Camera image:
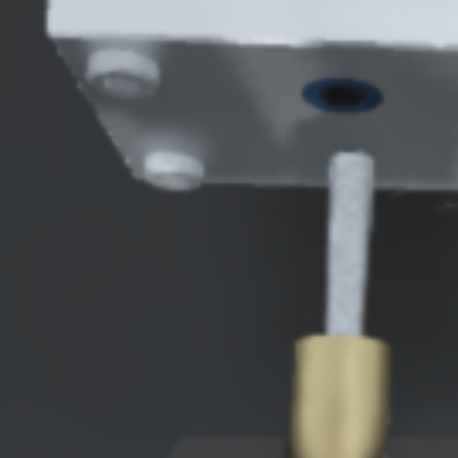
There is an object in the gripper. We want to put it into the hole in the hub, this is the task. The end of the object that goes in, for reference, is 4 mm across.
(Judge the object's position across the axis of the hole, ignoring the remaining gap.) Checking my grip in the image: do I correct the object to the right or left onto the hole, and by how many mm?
Left, 1.2 mm
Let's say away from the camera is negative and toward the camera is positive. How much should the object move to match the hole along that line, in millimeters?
-4.1 mm
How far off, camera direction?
4.1 mm too close to the camera.
